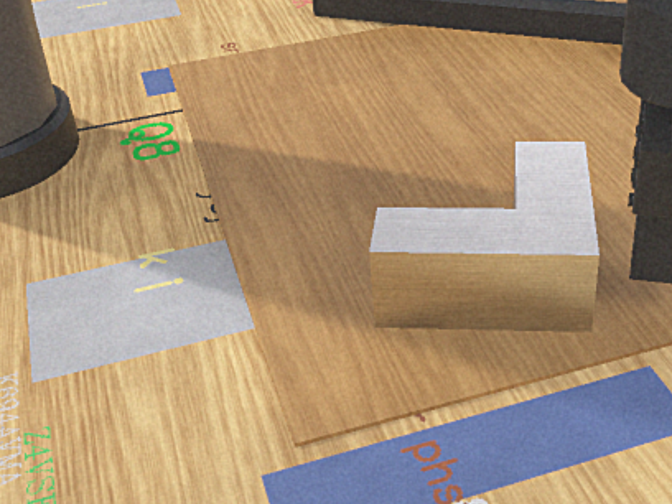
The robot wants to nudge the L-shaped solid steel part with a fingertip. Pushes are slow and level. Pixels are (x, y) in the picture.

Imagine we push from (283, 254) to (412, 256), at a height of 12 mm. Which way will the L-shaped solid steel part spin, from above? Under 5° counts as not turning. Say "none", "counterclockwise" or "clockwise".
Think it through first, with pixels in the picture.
In the picture, it goes mostly right.
The center of mass is at (510, 246). Projected to the push's height, it's at (509, 256).
The push's line passes through the center of mass.
Pushing right, through the center of mass, slides it with almost no turn.
Answer: none
